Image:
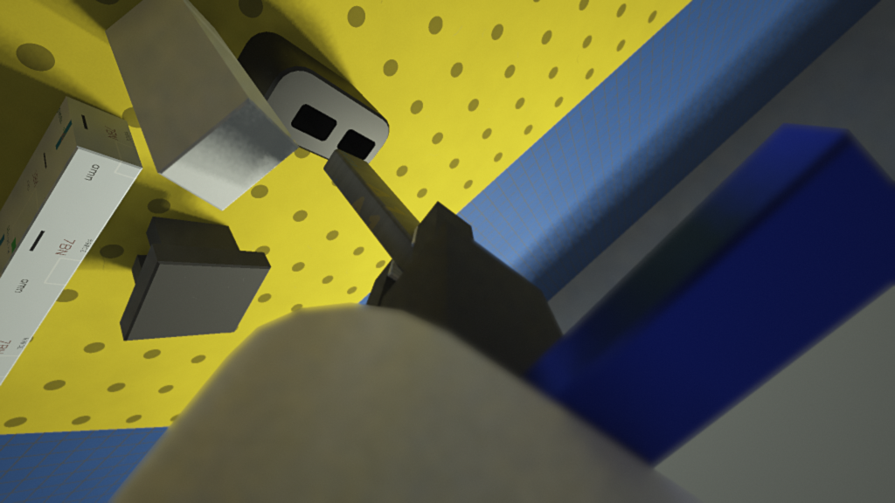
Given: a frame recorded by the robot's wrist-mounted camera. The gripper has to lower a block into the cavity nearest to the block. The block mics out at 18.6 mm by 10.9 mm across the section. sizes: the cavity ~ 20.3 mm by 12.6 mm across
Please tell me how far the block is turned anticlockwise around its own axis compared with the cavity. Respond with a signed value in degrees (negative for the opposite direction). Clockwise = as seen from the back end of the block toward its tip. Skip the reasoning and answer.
2
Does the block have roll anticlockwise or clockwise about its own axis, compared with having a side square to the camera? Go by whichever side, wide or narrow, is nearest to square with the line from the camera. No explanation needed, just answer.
Anticlockwise
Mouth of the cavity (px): [314, 123]
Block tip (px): [345, 165]
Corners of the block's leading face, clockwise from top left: [335, 147], [368, 162], [355, 182], [321, 169]
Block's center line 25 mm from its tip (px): [374, 200]
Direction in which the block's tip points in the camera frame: [-0.57, -0.65, 0.50]
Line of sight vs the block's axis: 42°
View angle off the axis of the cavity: 36°
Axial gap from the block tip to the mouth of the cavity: 34.0 mm
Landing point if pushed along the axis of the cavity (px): [313, 124]
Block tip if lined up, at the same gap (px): [347, 164]
